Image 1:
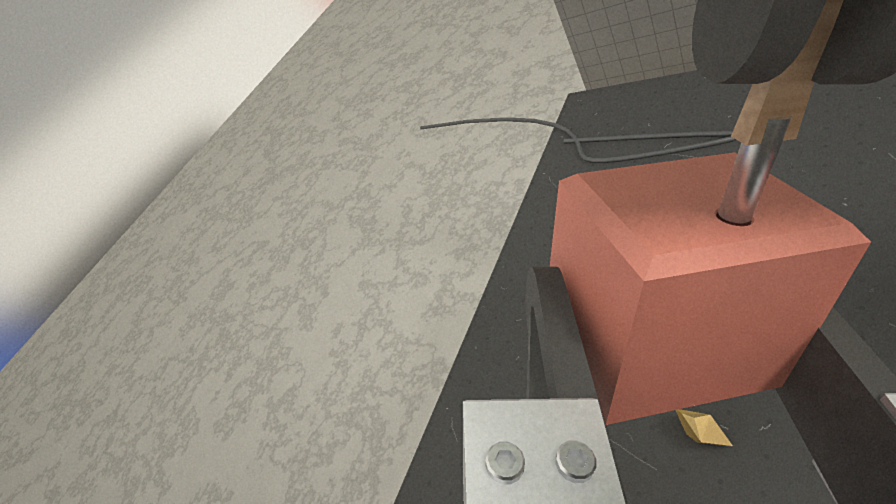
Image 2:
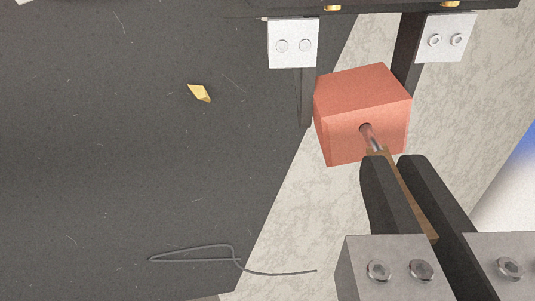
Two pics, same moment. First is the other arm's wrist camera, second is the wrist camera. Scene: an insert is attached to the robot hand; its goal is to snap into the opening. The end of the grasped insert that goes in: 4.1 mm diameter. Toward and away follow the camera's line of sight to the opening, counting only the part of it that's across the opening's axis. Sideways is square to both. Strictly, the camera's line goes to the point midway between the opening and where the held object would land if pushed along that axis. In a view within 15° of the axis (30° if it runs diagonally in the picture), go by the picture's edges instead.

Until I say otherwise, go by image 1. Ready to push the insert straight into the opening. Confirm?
Yes. It's lined up and straight, so slide it straight in.
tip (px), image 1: [734, 215]
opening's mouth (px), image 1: [734, 216]
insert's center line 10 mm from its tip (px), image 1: [760, 145]
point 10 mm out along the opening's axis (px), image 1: [760, 146]
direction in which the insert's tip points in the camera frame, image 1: [0.04, 0.81, 0.59]
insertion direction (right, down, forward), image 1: [0.04, 0.81, 0.59]
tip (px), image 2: [365, 128]
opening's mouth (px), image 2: [365, 127]
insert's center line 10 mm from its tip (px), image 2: [374, 146]
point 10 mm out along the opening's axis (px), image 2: [374, 145]
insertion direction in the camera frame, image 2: [-0.06, -0.66, 0.75]
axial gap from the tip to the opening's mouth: 0 mm
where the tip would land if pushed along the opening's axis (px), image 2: [365, 127]
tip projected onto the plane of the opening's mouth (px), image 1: [734, 216]
